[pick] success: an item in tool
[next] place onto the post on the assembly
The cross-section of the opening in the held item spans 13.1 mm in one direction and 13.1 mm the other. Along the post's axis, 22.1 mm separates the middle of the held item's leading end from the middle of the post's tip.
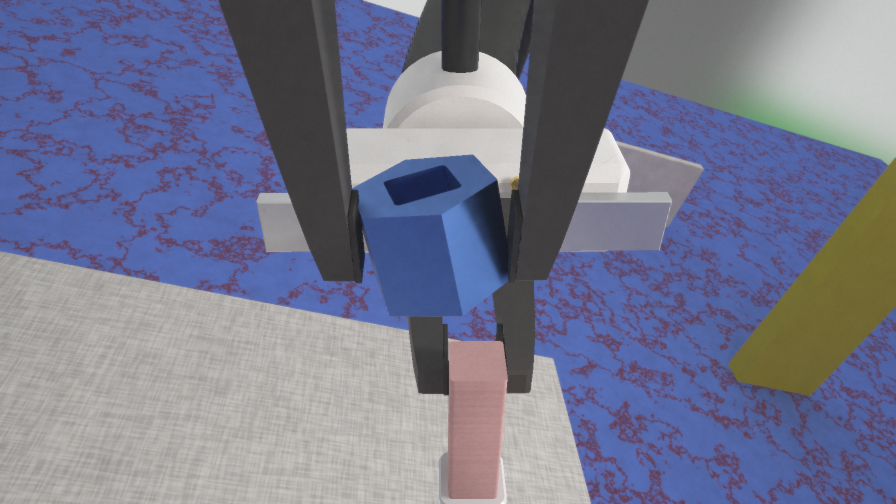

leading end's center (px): (442, 279)
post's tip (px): (477, 360)
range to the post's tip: 14.8 cm
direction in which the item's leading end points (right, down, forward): [0.18, 0.85, 0.49]
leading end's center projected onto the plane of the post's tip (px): (442, 356)
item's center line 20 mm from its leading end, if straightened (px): (442, 196)

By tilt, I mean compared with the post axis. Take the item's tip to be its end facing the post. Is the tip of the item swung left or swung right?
It's swung right.

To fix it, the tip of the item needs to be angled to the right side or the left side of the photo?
It needs to be angled to the left side.

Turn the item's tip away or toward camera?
away

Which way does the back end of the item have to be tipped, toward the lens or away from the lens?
Toward the lens

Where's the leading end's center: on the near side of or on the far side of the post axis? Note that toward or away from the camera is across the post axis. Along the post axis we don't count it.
far side

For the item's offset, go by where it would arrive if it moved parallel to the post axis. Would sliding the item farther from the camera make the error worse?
Yes

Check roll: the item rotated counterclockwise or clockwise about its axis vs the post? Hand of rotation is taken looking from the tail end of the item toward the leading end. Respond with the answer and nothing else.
counterclockwise

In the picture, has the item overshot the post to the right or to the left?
It has overshot to the left.

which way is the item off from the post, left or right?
left
